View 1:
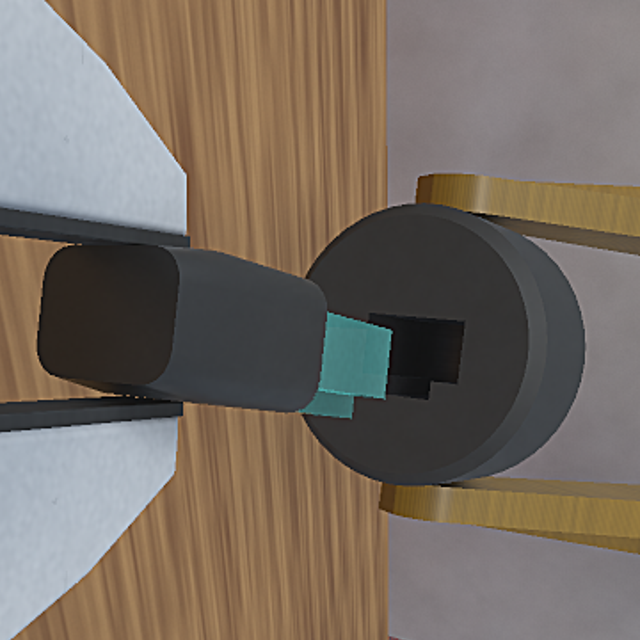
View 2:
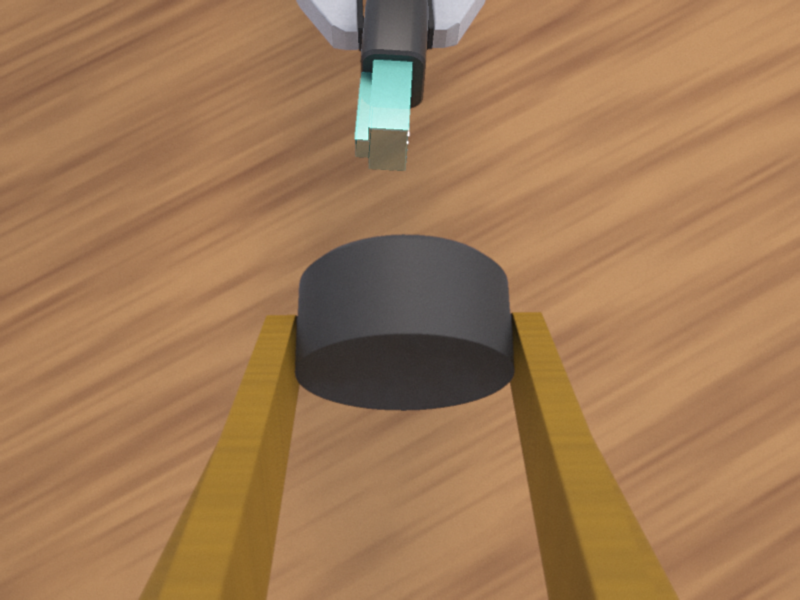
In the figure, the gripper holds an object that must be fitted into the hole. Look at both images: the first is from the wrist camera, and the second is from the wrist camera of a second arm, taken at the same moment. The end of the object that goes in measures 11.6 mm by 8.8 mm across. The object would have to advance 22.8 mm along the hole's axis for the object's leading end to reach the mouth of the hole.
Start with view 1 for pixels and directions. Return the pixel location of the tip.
(336, 361)
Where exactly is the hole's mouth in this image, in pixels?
(412, 347)
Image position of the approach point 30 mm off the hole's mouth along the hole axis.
(279, 331)
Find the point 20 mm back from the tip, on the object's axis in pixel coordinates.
(219, 336)
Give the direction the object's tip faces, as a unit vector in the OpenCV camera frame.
[0.56, 0.05, 0.83]
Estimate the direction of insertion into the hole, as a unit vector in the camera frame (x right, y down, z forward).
[0.55, -0.01, 0.84]
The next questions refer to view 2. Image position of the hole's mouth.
(401, 277)
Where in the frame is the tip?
(387, 151)
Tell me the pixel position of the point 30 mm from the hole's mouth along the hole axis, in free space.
(400, 125)
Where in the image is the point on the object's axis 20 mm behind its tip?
(393, 61)
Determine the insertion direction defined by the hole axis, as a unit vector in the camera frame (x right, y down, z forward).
[0.01, 0.90, -0.43]
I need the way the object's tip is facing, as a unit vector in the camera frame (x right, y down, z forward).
[-0.05, 0.89, -0.46]
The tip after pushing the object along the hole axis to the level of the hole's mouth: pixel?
(387, 270)
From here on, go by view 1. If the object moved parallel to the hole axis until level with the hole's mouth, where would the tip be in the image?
(430, 368)
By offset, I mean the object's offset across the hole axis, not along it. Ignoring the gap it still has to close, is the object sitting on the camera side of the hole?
Yes
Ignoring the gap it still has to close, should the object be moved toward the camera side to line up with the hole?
No
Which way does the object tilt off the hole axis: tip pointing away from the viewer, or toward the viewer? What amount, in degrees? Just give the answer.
1 deg toward
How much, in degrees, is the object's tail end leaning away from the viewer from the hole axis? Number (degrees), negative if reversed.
1
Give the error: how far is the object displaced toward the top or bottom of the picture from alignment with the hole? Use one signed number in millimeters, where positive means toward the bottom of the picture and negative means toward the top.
+2.2 mm
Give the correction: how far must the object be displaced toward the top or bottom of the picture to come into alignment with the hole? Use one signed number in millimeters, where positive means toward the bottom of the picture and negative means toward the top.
-2.2 mm
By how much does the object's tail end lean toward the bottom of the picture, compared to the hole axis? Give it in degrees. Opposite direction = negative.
-3
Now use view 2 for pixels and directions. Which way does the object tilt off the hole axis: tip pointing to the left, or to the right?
left
